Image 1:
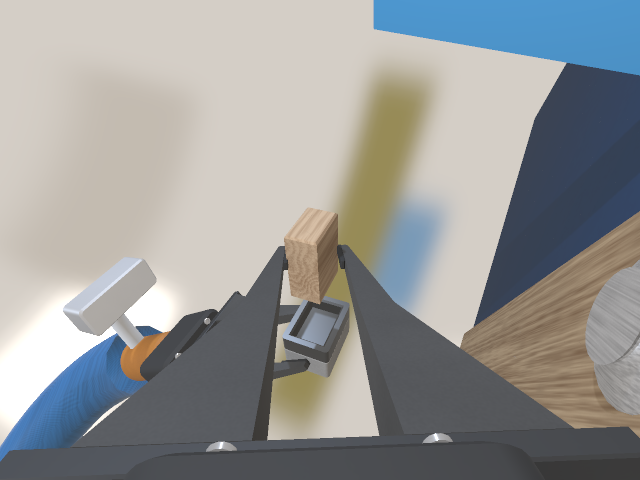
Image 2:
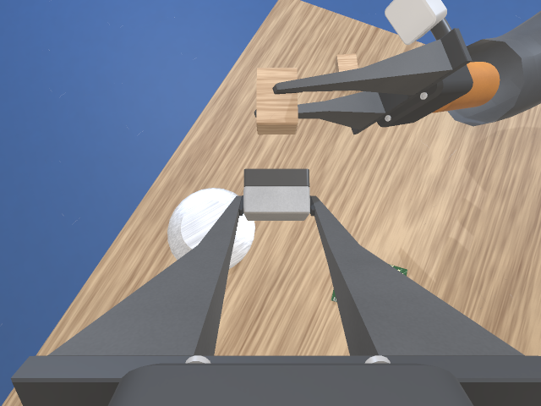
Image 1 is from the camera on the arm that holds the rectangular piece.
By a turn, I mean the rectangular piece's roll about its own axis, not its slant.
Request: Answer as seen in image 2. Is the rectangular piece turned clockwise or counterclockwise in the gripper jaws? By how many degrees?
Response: counterclockwise, 25°

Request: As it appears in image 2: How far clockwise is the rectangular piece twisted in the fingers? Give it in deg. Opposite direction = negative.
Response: -25

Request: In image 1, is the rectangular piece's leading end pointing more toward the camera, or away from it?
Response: away
